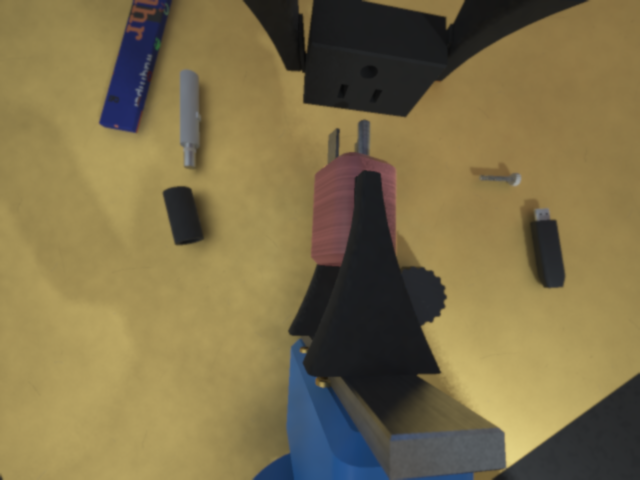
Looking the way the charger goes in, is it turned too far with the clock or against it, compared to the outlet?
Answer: With it
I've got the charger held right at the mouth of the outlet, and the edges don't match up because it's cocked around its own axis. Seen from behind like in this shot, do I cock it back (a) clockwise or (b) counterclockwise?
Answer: b
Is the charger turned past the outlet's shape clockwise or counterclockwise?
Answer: clockwise
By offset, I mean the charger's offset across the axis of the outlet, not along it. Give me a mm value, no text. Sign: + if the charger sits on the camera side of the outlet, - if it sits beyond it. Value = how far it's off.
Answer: -10.2
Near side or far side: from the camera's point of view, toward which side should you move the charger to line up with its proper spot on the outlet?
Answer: Near side
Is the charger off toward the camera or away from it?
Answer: away
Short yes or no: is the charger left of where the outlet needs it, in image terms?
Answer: Yes
